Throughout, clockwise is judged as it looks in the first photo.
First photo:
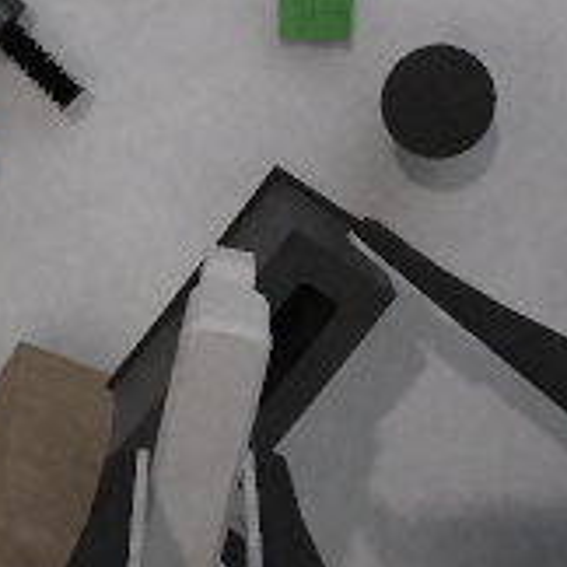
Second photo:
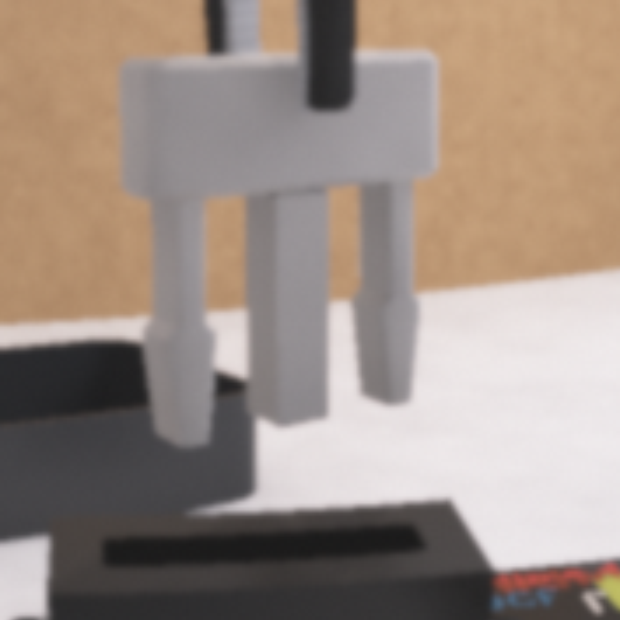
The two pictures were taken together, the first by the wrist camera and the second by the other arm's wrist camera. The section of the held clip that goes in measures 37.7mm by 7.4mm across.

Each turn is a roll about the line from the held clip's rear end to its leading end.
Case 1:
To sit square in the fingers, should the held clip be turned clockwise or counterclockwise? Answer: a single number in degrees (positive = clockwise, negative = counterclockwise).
-11
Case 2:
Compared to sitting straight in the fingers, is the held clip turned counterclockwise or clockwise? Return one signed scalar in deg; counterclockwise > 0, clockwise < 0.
-11
